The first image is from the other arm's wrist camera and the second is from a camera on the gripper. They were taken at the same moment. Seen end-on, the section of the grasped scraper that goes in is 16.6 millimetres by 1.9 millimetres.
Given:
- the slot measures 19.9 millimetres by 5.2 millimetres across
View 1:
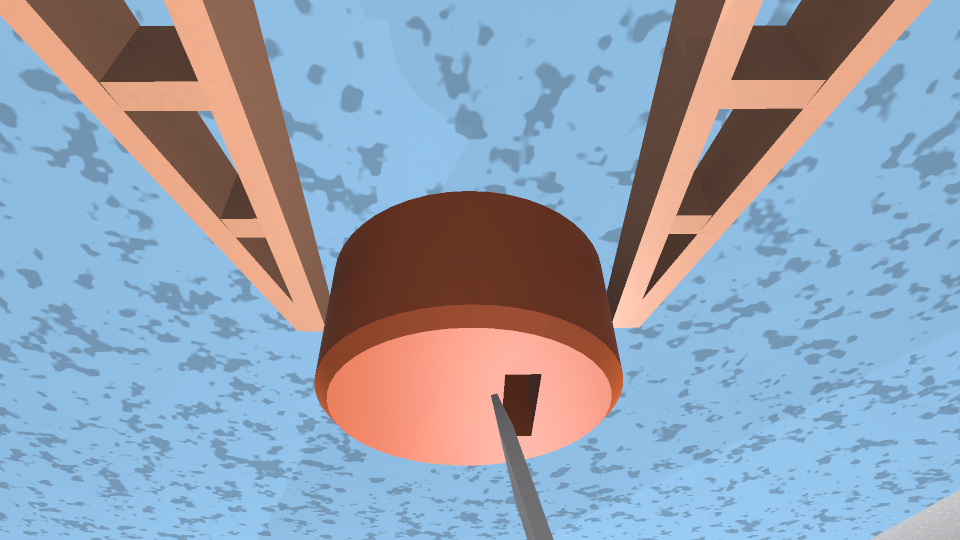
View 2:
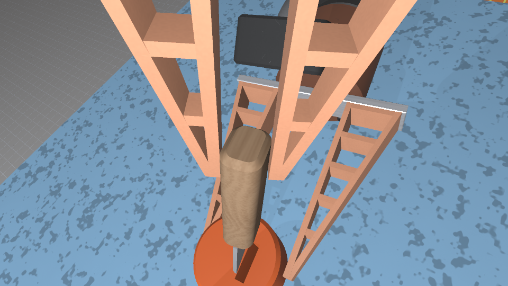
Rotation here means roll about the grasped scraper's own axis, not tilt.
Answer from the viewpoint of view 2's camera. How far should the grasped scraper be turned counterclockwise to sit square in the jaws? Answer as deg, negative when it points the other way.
17
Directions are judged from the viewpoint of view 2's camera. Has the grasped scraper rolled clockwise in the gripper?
Yes
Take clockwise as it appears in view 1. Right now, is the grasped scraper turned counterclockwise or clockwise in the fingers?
Clockwise
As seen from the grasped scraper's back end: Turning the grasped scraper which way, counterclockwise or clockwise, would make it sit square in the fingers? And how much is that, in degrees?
Counterclockwise, 17°
